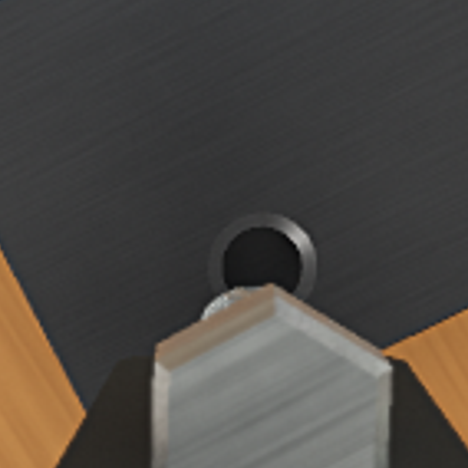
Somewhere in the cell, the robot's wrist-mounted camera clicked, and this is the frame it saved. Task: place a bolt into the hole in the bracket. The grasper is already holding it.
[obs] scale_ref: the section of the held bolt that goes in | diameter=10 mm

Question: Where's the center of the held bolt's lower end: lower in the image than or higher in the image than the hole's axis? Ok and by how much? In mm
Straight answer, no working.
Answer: 2.2 mm higher
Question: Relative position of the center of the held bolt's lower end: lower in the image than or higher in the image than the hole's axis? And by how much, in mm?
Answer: 2.2 mm higher
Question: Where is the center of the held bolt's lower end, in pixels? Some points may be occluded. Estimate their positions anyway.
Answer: [250, 338]
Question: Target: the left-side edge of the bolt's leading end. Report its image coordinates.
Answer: [198, 338]
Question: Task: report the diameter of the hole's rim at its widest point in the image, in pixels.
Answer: 81
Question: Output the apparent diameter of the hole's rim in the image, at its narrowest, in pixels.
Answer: 80
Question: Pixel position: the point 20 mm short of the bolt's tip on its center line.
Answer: [258, 374]
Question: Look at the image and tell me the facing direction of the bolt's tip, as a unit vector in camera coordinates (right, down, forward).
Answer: [0.00, -0.21, 0.98]
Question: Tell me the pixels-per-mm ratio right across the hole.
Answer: 7.1
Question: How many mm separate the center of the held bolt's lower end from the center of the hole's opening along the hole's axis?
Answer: Hard to tell when looking along the axis: roughly 82 to 107 mm. A look from the side would settle it.
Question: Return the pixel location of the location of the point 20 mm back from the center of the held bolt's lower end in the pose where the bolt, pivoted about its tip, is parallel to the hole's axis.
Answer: [258, 374]
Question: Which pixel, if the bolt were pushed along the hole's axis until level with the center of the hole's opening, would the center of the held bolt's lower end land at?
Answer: [232, 252]
